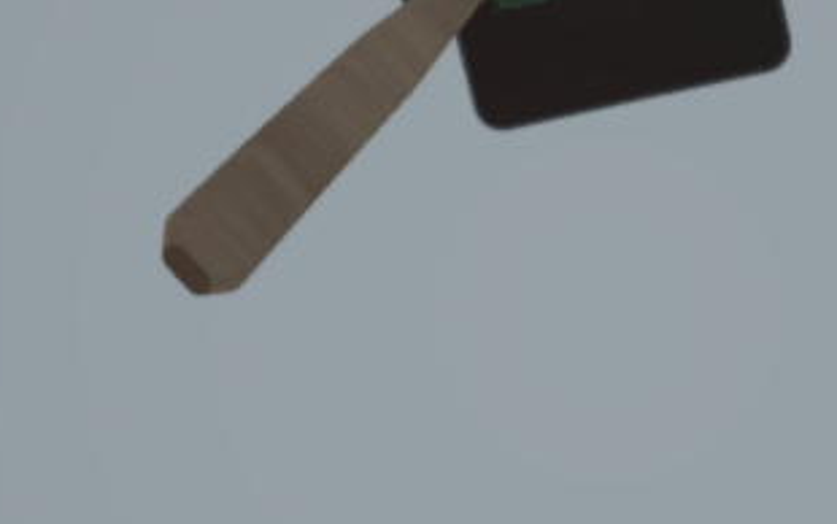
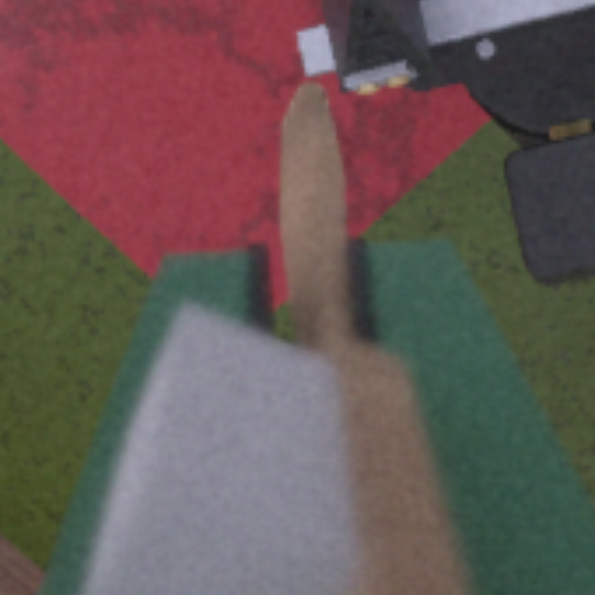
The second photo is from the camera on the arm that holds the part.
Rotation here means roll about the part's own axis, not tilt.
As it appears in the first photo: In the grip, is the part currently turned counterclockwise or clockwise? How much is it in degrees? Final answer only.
counterclockwise, 27 deg

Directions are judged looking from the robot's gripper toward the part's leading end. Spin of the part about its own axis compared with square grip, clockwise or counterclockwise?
clockwise

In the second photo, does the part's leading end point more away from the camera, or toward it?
away
